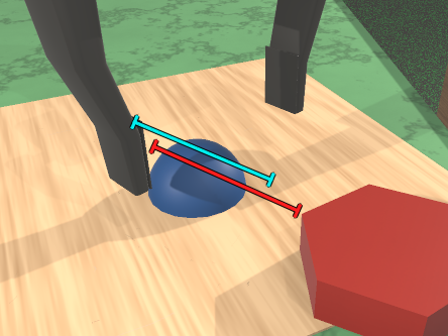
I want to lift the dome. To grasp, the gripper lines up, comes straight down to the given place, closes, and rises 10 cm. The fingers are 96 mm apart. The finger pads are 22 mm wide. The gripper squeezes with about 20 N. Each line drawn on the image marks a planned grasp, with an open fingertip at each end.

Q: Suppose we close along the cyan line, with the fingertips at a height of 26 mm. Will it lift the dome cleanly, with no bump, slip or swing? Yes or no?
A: No
